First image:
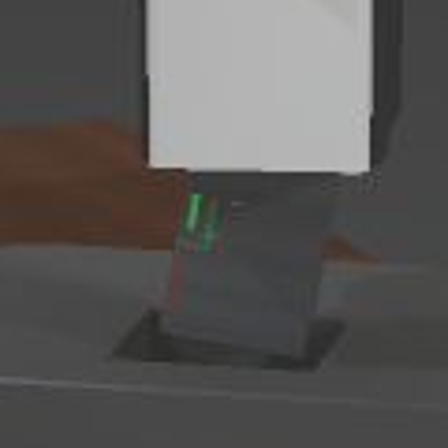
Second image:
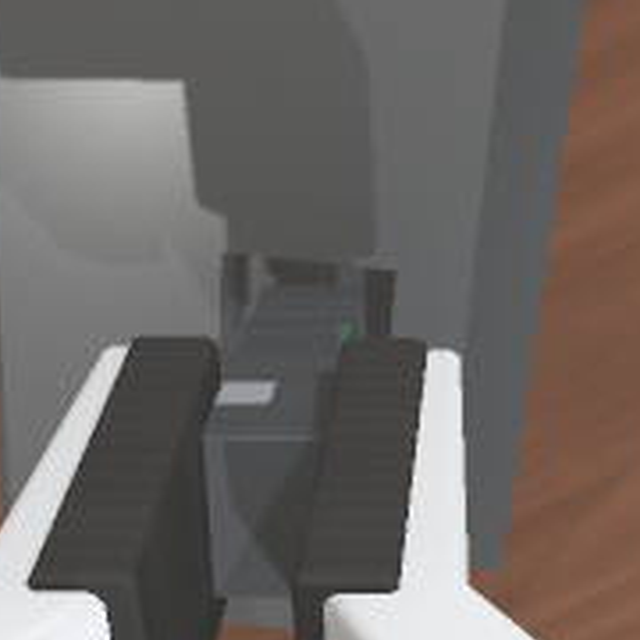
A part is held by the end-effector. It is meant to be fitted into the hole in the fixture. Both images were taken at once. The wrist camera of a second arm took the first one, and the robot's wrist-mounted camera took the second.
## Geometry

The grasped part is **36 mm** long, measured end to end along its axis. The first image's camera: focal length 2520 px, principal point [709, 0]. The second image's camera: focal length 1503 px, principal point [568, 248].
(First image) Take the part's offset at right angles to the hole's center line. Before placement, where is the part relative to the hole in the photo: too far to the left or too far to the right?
It's too far to the right.
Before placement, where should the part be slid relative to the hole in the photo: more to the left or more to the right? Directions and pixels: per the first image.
It should be slid more to the left.
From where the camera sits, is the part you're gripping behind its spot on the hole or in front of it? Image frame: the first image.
In front
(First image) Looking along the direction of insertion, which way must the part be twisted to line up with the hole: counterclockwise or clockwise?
clockwise
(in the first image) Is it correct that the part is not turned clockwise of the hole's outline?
Yes
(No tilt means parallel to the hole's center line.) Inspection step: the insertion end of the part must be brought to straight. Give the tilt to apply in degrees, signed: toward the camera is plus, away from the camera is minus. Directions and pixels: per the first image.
2.6°
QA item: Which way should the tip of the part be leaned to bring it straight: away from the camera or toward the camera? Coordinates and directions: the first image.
The tip should be leaned 2.6° toward the camera.
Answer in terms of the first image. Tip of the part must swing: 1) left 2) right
2
